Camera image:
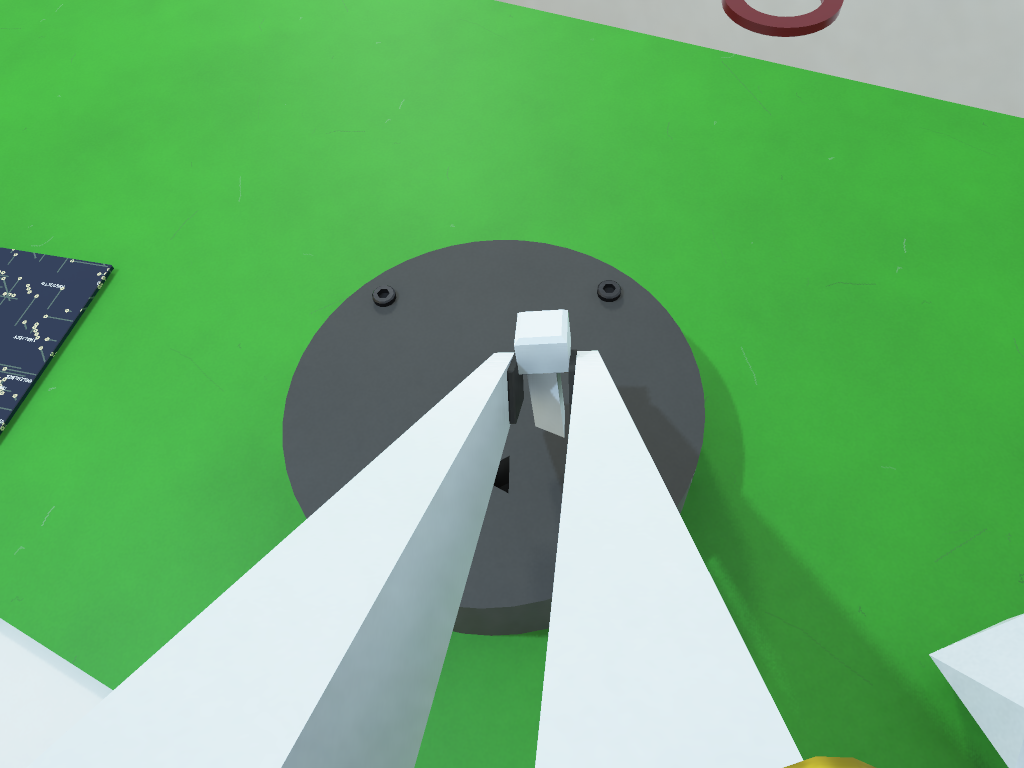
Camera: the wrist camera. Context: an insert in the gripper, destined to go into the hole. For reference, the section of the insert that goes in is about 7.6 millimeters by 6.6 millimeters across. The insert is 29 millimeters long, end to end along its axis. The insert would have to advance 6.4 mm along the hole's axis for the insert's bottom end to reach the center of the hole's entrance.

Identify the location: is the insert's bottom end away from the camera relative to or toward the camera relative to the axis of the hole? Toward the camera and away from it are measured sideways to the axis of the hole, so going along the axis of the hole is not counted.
away
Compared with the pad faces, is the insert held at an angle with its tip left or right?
right
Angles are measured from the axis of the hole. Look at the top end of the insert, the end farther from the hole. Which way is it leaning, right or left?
Left
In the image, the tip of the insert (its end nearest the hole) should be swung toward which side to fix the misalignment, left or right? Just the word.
left
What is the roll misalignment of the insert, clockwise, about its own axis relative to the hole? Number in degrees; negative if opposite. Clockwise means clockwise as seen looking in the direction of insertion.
1
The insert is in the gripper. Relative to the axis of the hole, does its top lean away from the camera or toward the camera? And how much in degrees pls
away, 16°
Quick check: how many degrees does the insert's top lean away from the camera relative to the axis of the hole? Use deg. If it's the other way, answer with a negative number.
16
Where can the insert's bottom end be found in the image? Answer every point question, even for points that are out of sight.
[555, 427]
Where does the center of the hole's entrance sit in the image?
[497, 474]
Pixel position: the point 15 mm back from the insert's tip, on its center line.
[548, 377]
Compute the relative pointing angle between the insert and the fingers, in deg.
63°
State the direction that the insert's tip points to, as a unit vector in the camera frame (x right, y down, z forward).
[0.13, 0.73, 0.67]
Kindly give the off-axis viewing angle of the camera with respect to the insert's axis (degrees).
44°
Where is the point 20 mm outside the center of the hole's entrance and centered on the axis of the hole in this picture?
[488, 432]
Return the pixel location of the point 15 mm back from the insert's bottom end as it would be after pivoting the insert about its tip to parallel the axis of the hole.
[553, 392]
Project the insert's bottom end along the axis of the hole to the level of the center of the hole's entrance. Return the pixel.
[555, 440]
